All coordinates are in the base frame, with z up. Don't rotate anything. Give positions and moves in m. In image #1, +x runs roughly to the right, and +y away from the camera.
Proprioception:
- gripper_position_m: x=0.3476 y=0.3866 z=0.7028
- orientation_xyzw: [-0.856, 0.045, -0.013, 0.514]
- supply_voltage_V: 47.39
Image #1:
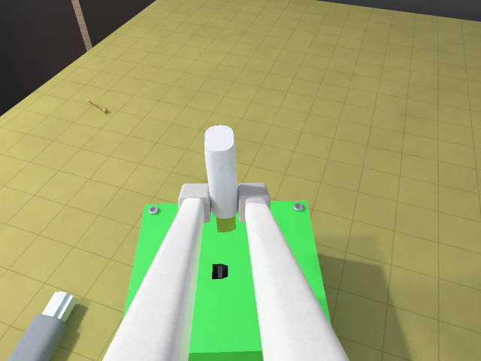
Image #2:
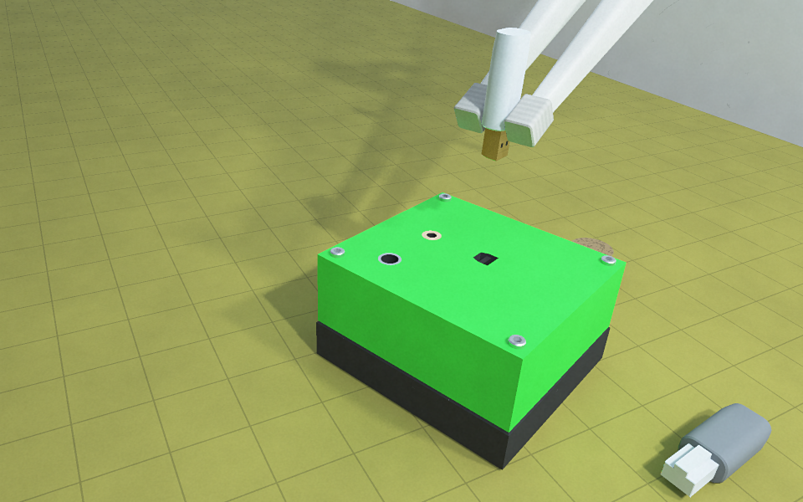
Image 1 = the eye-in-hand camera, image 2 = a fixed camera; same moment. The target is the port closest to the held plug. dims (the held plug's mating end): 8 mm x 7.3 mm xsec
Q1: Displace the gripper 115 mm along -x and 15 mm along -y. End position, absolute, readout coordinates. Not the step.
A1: x=0.2326 y=0.3716 z=0.7028

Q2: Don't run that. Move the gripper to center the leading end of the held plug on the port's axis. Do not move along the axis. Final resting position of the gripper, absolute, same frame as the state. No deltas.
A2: x=0.3436 y=0.3904 z=0.7028
